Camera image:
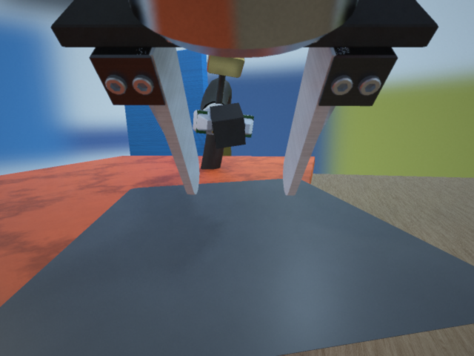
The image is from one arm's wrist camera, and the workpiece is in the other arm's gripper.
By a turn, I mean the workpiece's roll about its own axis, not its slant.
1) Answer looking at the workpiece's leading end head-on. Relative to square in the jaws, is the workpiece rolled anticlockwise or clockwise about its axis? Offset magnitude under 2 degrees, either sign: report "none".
anticlockwise

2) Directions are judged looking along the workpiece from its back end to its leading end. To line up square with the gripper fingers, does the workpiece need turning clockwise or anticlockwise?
anticlockwise

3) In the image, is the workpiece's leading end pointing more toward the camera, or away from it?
toward

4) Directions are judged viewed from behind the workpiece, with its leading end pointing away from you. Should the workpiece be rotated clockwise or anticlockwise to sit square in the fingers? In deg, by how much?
15 degrees anticlockwise
